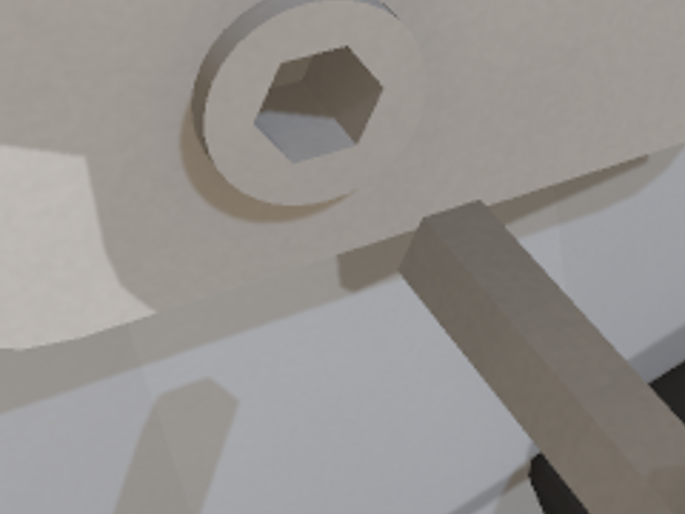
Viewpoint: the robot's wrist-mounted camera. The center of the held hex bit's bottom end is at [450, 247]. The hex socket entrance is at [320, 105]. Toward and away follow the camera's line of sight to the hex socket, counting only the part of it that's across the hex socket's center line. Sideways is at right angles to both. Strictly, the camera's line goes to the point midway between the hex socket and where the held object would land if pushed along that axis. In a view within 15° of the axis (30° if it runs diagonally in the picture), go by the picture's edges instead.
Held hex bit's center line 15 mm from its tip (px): [562, 378]
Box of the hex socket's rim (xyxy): [256, 47, 380, 161]
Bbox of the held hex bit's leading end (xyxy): [404, 204, 495, 289]
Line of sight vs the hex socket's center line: 37°
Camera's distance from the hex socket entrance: 11.0 cm
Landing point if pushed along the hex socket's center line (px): [393, 180]
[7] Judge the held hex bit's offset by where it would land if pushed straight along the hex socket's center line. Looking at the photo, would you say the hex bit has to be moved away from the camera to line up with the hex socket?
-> No
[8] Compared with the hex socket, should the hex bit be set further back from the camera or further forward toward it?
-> Further forward
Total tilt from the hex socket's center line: 0°
